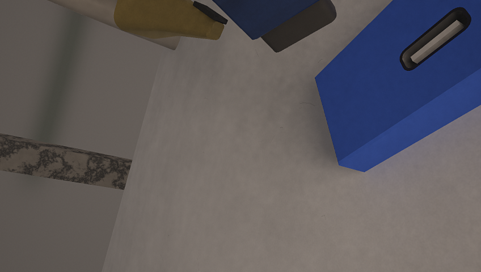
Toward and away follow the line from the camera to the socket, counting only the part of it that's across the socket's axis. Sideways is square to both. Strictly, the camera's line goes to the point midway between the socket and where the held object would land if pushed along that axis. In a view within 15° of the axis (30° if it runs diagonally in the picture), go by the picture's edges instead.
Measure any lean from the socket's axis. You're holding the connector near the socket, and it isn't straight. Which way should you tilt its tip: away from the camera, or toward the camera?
toward
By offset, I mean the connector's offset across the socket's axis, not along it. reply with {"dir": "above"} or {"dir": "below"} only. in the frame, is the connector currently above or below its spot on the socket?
{"dir": "below"}
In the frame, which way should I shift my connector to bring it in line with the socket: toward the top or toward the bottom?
top
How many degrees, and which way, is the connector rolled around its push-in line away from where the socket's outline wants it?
4.6° clockwise.
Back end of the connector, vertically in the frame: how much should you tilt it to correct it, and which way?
19.1°, down
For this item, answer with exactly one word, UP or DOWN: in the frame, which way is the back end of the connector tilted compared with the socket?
UP
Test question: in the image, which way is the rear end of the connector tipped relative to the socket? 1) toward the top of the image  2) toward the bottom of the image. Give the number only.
1
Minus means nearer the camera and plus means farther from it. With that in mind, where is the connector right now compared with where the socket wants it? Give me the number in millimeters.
+3.3 mm
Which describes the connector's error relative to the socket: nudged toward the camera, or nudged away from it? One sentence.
It's nudged away from the camera.
